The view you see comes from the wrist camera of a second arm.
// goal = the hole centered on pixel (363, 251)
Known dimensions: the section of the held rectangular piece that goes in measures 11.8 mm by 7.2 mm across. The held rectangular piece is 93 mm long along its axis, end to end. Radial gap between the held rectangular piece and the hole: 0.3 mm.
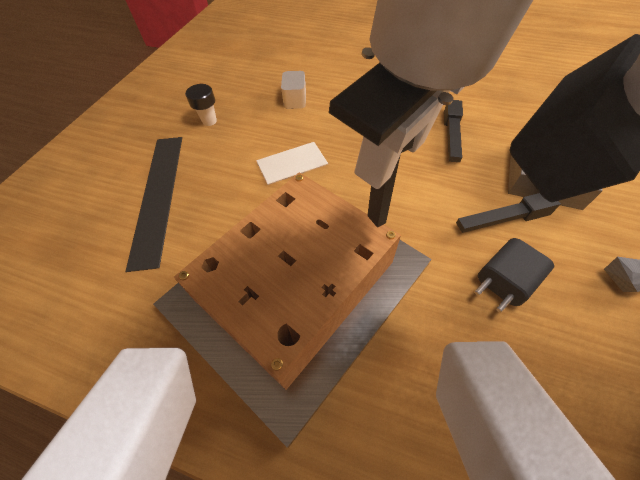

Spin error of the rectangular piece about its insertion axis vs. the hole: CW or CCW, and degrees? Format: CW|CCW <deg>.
CW 19
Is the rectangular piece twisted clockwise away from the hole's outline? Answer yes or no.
Yes
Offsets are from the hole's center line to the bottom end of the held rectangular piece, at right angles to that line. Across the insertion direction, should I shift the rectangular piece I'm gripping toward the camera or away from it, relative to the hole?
I should shift it toward the camera.
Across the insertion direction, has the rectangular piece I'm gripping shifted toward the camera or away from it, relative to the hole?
It has shifted away from the camera.
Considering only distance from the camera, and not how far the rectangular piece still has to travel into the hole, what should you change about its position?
Move it closer to the camera
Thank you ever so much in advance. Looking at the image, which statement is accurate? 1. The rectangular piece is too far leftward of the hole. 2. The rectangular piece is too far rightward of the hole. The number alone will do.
2
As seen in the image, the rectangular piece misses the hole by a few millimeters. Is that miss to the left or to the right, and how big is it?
To the right, 5.3 mm
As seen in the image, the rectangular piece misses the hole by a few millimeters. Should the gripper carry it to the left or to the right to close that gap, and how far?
To the left, 5.3 mm
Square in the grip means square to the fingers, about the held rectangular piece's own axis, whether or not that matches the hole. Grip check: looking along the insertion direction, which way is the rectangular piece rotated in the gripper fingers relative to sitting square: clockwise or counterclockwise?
Clockwise
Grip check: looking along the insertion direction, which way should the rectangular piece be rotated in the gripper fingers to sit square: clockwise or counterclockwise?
Counterclockwise
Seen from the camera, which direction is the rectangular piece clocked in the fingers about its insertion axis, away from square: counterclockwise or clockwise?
clockwise
